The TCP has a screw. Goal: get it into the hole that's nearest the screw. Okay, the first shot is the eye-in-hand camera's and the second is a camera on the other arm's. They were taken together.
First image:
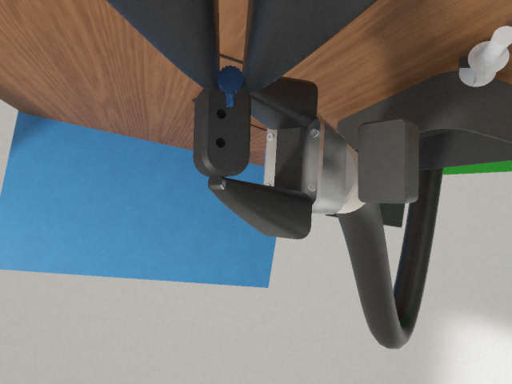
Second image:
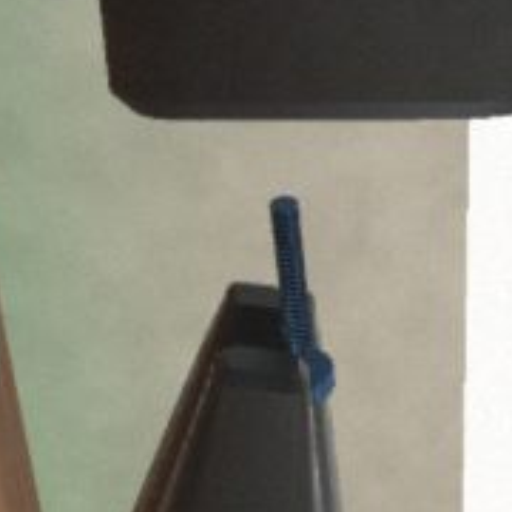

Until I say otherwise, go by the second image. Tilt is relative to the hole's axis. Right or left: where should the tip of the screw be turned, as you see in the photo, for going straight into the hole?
right
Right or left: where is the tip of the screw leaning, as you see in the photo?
left
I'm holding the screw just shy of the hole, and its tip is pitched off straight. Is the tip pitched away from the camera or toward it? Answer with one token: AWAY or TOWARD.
TOWARD
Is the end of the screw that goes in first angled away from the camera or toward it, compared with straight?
toward
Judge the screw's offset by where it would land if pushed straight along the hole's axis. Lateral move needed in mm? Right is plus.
1.3 mm
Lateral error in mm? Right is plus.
-1.3 mm
